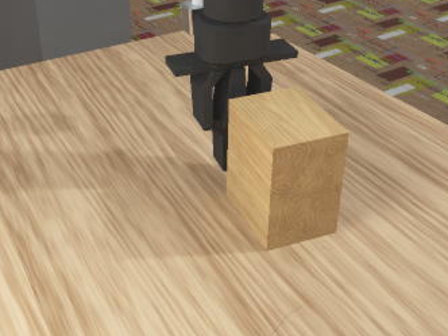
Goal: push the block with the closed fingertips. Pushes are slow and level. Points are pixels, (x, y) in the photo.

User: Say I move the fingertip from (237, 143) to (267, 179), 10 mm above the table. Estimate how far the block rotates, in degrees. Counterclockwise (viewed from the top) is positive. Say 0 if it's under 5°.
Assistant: 0
